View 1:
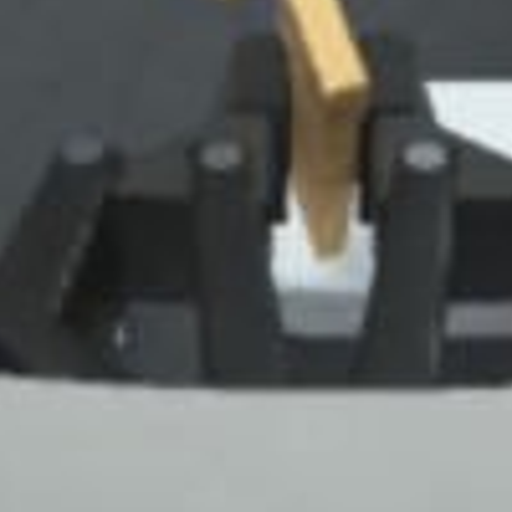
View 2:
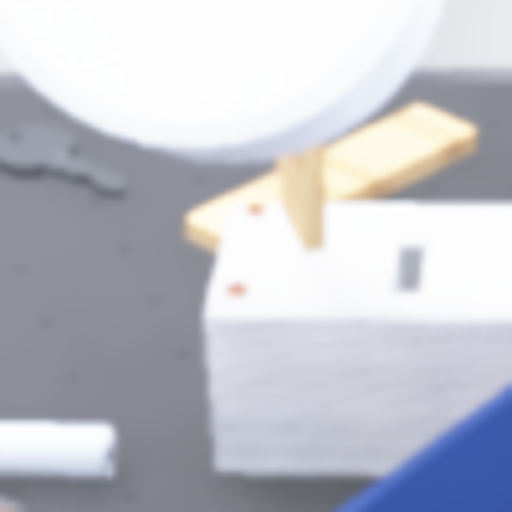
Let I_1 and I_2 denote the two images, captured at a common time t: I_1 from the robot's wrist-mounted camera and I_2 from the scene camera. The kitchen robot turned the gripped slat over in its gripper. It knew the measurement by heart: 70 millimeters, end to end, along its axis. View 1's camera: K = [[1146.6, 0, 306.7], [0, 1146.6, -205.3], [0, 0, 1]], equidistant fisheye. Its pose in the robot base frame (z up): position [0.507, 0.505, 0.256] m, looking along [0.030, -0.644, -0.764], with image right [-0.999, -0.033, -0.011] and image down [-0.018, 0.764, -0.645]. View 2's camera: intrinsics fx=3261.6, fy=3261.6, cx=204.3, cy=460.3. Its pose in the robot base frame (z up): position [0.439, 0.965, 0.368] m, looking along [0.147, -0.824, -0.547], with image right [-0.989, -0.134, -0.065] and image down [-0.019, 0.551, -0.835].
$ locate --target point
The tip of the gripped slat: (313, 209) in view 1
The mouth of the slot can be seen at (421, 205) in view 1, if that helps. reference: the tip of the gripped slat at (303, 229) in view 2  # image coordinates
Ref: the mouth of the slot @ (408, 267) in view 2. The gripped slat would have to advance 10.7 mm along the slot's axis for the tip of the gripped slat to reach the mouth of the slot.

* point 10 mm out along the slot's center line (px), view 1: (425, 186)
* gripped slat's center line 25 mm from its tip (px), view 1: (315, 158)
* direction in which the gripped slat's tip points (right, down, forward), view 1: [-0.01, 0.63, 0.78]
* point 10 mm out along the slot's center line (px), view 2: (407, 221)
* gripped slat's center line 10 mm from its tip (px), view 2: (301, 183)
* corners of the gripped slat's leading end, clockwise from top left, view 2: (279, 208), (304, 204), (328, 251), (302, 255)
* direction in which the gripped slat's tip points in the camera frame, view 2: [0.05, 0.82, 0.57]
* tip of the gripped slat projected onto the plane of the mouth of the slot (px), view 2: (306, 279)
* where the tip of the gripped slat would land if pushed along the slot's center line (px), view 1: (313, 229)
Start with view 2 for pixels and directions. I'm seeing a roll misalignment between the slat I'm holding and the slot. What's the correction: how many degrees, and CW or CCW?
20° CW
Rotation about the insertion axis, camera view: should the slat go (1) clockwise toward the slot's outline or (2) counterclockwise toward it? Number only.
1
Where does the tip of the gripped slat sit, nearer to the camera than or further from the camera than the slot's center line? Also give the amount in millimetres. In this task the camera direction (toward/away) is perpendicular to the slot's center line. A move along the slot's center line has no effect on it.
2.6 mm nearer
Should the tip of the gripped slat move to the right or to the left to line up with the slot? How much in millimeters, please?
19.3 mm right
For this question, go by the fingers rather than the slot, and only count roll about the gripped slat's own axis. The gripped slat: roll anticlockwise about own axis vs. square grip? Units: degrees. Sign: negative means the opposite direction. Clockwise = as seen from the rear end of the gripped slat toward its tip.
+19
